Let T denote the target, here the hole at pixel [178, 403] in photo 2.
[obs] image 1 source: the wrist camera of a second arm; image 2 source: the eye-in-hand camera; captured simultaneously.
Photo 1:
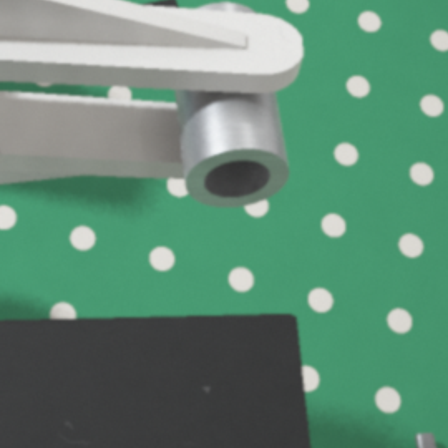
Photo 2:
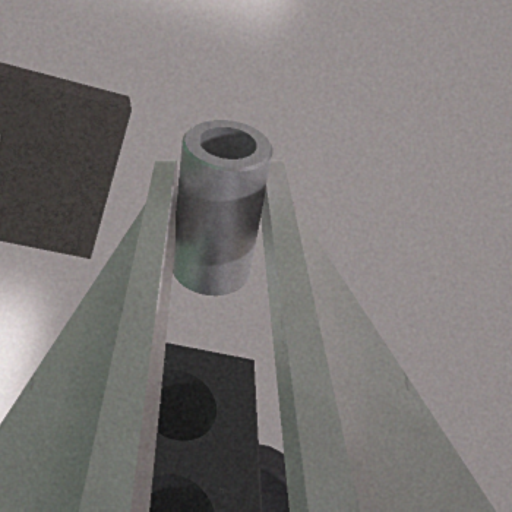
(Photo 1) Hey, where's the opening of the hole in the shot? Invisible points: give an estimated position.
(160, 347)
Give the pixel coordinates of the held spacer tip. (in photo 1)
(236, 179)
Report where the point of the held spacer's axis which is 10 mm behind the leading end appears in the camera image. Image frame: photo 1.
(228, 123)
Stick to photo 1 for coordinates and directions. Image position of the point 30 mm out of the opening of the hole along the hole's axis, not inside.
(148, 144)
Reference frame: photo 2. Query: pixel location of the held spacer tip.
(210, 266)
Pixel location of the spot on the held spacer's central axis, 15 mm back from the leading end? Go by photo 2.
(219, 203)
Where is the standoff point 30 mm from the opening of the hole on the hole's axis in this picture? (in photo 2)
(224, 297)
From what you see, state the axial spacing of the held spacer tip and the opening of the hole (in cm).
2.46
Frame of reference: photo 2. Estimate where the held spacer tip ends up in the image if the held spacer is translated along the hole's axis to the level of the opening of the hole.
(177, 350)
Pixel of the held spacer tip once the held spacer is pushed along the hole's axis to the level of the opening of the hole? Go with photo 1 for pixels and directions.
(252, 347)
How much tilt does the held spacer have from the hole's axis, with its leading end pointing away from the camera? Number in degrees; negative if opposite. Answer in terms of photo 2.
3.1
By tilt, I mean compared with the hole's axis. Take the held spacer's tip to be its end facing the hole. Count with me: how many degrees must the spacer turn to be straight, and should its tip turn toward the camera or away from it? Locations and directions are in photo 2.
3.1 degrees, toward the camera.
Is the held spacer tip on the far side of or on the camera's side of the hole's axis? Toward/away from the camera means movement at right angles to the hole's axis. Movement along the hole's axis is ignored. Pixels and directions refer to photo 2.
Far side
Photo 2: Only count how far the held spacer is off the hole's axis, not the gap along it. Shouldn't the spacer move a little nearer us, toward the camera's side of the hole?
Yes
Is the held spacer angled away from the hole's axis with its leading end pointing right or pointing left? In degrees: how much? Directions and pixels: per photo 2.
10.0° right
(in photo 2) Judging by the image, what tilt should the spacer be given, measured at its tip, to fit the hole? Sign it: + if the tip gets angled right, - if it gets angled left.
-10.0°
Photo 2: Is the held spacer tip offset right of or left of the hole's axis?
Left
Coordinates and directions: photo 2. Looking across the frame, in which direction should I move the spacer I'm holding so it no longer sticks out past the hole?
To the right.
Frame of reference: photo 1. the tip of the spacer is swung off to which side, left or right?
right
